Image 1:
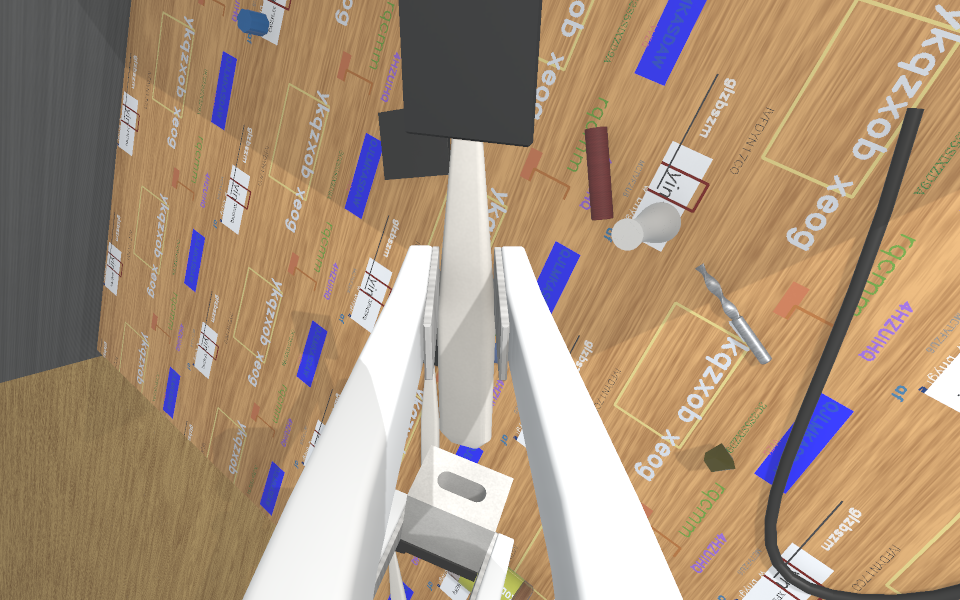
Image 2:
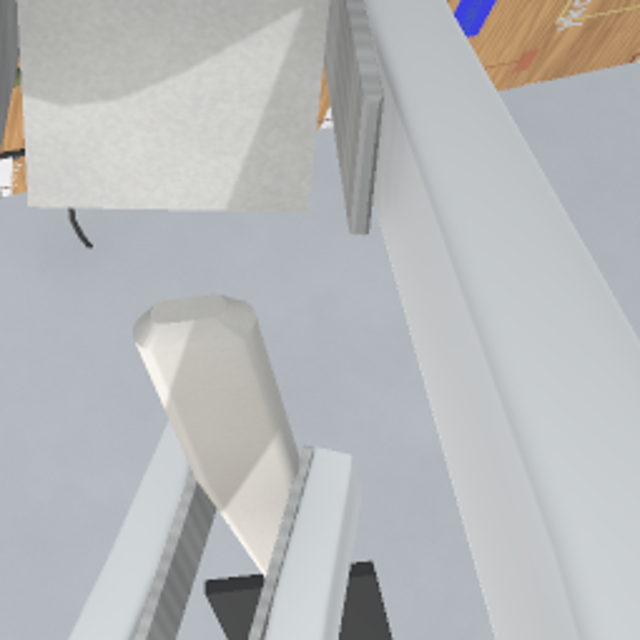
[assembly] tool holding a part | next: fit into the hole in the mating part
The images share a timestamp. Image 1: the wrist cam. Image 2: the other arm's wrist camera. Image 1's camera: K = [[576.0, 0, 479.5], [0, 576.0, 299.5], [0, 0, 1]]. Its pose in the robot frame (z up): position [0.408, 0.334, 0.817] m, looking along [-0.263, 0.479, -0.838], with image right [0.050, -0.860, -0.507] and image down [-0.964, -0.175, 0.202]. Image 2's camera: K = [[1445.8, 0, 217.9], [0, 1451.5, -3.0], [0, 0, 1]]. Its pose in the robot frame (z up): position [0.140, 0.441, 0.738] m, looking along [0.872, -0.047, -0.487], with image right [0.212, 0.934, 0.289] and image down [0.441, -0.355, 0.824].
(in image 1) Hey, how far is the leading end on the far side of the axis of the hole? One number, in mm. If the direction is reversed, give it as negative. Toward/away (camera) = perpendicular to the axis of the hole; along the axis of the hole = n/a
0.1

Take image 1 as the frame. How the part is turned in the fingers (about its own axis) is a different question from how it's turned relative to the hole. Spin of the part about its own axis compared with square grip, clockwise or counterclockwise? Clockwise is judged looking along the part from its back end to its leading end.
Clockwise

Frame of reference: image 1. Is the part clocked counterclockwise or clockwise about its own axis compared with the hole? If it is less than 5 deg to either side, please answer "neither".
neither

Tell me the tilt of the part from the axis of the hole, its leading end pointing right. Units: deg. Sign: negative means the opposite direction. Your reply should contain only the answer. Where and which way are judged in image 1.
10.9

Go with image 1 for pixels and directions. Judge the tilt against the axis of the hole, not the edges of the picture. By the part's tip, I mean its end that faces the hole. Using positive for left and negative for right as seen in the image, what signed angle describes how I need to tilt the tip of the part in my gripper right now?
10.9°

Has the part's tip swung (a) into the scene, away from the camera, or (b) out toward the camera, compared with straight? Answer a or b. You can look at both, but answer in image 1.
b
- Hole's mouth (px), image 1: (461, 486)
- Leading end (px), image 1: (465, 441)
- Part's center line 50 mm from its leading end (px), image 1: (466, 301)
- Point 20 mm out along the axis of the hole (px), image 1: (470, 456)
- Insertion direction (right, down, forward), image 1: [-0.16, 0.69, 0.70]
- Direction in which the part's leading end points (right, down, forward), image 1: [-0.02, 0.86, 0.51]
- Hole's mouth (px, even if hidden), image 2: (170, 147)
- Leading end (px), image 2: (188, 308)
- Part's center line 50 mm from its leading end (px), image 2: (249, 473)
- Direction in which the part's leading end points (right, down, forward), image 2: [-0.17, -0.66, -0.73]
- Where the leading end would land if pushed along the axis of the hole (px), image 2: (194, 149)
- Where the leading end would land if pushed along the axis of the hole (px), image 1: (453, 483)

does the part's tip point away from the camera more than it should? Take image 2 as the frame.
no

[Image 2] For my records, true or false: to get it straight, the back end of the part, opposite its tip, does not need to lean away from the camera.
True
